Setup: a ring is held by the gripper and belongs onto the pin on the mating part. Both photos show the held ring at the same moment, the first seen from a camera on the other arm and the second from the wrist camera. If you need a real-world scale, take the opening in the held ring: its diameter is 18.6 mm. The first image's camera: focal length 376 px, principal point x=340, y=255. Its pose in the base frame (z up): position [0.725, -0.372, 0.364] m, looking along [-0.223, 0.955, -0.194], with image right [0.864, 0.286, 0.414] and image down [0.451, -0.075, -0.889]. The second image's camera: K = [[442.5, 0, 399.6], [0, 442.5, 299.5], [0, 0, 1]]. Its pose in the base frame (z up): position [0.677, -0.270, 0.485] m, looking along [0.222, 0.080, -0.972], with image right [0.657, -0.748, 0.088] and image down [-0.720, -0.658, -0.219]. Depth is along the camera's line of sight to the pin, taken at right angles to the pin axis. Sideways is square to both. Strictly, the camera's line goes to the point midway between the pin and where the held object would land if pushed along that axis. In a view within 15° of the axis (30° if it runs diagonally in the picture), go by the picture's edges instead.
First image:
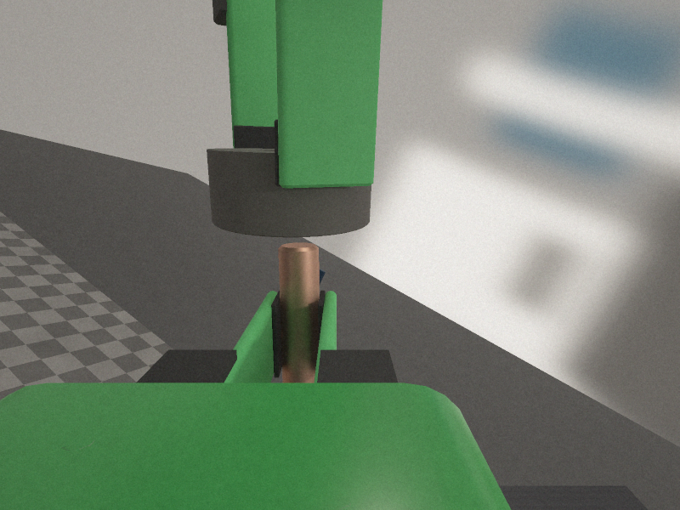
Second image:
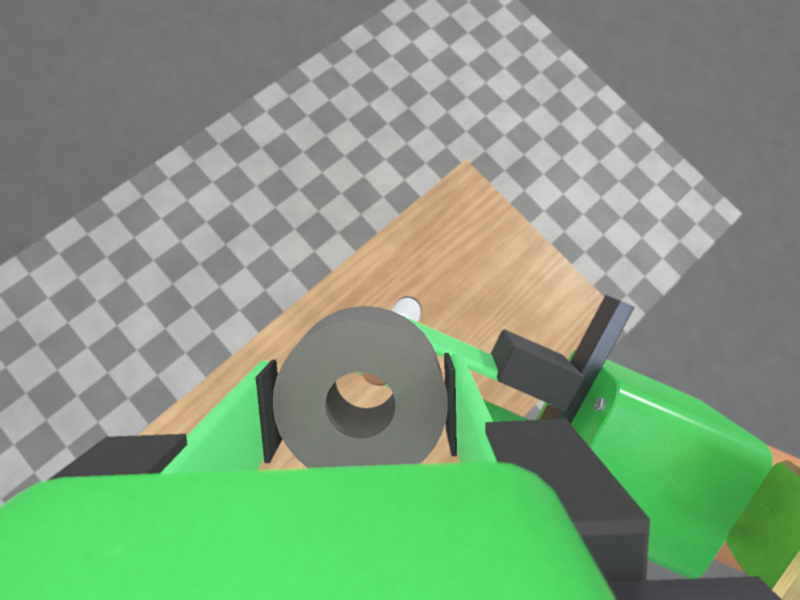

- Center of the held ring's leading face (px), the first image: x=292, y=218
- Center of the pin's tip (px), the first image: x=298, y=245
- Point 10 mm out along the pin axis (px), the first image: x=297, y=211
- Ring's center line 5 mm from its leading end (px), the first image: x=292, y=202
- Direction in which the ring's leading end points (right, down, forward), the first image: [-0.03, 0.96, 0.29]
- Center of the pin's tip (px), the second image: x=378, y=369
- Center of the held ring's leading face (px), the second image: x=365, y=379
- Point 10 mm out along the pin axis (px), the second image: x=372, y=379
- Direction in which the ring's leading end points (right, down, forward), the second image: [0.00, -0.18, 0.98]
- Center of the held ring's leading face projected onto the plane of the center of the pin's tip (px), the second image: x=370, y=371
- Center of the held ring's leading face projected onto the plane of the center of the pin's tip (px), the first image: x=293, y=244
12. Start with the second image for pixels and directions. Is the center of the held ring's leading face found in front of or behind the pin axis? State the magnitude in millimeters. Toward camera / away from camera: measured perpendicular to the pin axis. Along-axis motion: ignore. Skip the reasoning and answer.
Behind, 1.9 mm
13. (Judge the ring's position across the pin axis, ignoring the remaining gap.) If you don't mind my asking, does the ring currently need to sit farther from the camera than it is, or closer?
closer
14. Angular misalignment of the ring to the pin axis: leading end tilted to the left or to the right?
Left
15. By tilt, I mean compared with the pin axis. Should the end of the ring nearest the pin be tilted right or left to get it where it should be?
right
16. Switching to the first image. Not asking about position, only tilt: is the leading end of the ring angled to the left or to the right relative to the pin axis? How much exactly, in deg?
Left, 1°
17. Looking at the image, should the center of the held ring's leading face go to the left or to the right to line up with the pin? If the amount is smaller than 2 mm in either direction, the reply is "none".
none
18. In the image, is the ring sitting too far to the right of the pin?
No
